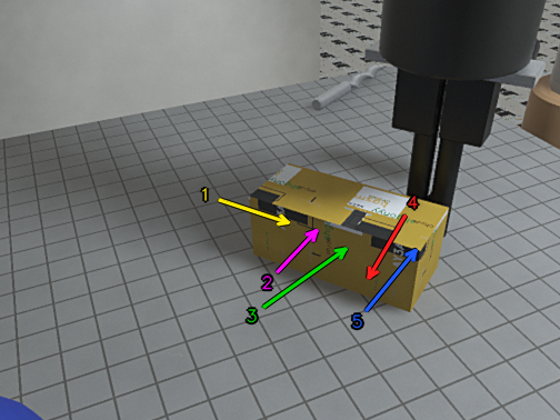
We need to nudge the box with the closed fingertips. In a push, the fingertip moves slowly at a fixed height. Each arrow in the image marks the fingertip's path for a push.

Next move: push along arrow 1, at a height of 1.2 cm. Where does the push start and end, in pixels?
From [219, 200] to [288, 222]

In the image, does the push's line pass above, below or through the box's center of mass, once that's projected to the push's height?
Through it

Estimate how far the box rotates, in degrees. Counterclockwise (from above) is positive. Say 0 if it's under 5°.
0
